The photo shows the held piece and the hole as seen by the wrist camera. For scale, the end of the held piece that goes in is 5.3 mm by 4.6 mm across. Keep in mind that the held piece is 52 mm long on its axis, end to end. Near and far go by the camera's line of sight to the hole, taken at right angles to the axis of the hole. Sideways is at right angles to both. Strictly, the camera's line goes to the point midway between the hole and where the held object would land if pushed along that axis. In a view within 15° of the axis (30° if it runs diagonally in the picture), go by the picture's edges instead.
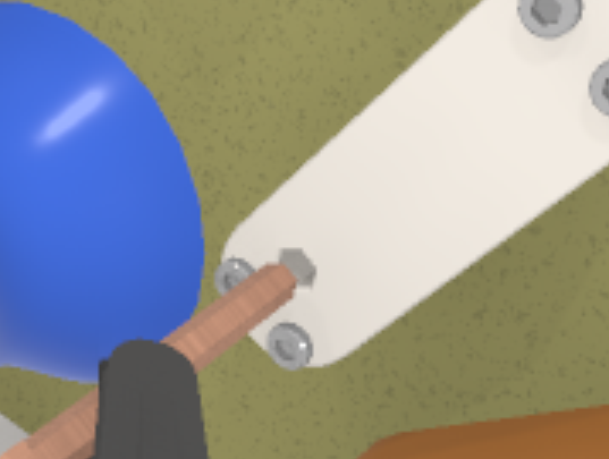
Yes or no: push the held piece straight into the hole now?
Yes. It's lined up and straight, so slide it straight in.
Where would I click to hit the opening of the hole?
(294, 269)
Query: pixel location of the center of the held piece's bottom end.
(280, 279)
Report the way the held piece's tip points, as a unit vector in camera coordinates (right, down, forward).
[0.60, -0.34, 0.72]
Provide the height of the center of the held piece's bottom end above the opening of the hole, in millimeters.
3
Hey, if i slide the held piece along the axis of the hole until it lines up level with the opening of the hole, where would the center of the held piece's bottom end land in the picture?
(294, 269)
